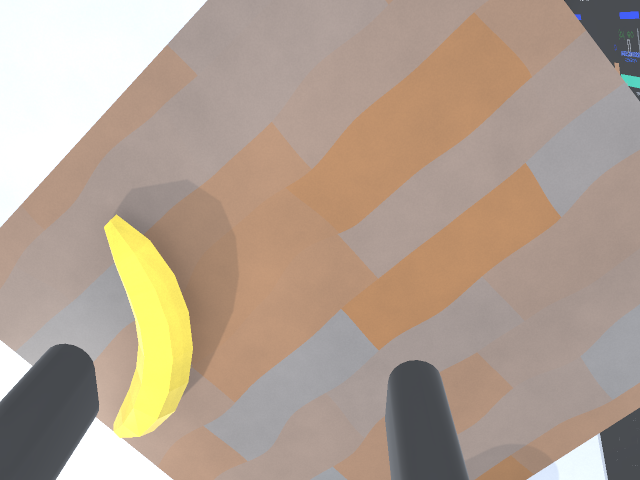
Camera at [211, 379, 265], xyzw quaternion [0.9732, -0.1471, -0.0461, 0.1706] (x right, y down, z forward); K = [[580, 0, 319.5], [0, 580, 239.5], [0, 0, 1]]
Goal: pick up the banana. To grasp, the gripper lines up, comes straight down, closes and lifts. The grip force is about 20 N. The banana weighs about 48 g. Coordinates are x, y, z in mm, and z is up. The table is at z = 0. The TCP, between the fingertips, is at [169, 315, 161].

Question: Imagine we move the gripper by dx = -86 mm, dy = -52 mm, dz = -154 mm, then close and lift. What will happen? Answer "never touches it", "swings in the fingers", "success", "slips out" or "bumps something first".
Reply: success

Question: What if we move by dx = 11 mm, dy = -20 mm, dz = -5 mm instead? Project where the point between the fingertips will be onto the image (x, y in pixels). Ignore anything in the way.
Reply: [318, 440]

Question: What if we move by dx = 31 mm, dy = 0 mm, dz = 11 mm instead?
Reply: [385, 388]
